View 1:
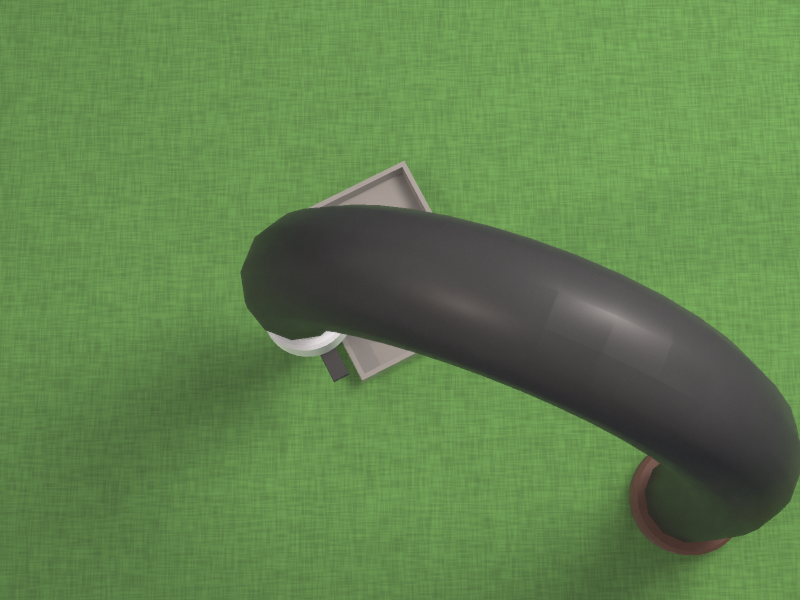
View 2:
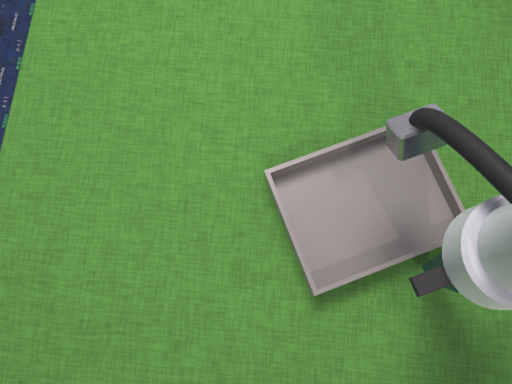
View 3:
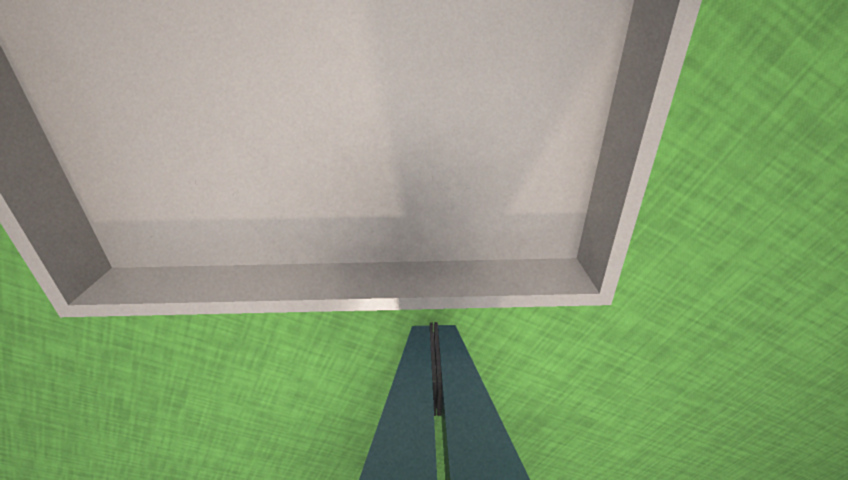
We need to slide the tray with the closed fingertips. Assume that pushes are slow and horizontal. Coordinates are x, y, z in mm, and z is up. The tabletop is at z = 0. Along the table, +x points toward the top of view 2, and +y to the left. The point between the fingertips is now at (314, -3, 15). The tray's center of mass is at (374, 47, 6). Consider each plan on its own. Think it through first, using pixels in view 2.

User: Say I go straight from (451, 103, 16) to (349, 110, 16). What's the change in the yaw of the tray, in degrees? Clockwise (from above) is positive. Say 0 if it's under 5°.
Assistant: Center of mass: (364, 204)
Path: (301, 118) to (295, 230)
Looking along the push, its line passes 61 mm right of the center of mass.
Pushing on the right turns it counterclockwise.
Answer: -35

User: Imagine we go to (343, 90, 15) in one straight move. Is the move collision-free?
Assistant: Path of the gripper's tip: (431, 271) to (318, 237)
Height above the table: 15 mm to 15 mm
After 15 mm, a finger hits the tray at (412, 257).
Answer: No
